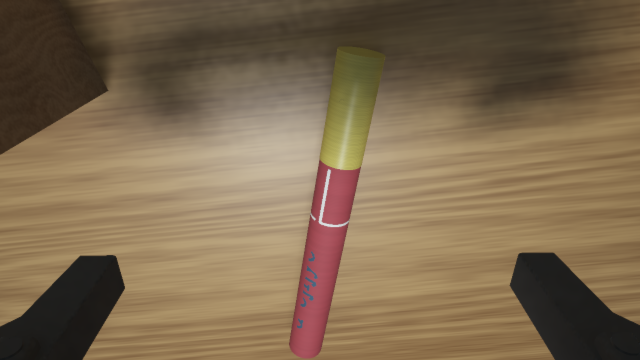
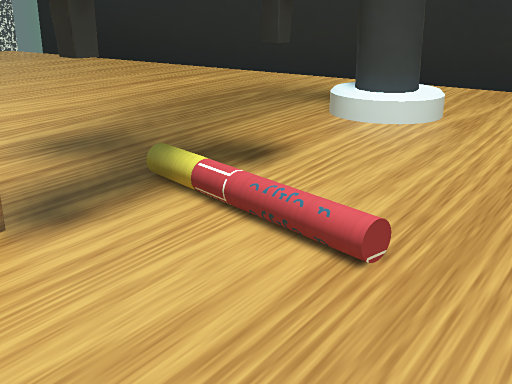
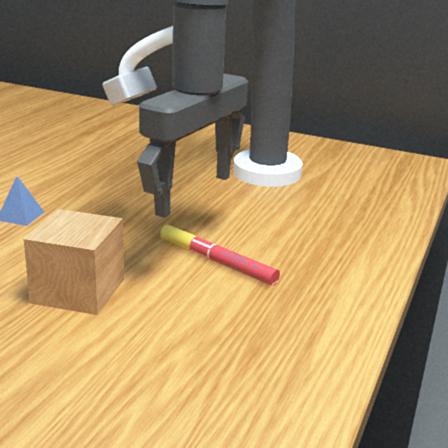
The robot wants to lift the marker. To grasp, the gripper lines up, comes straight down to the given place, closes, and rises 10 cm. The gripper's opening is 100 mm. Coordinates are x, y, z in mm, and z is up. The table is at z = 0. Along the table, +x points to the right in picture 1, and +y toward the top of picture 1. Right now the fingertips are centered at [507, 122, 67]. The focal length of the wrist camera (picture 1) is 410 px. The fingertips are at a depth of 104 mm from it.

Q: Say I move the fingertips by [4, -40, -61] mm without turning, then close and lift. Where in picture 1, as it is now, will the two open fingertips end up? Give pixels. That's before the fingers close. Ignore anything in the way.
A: [210, 251] and [442, 250]

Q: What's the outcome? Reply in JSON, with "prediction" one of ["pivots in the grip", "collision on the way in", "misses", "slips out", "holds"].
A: {"prediction": "holds"}
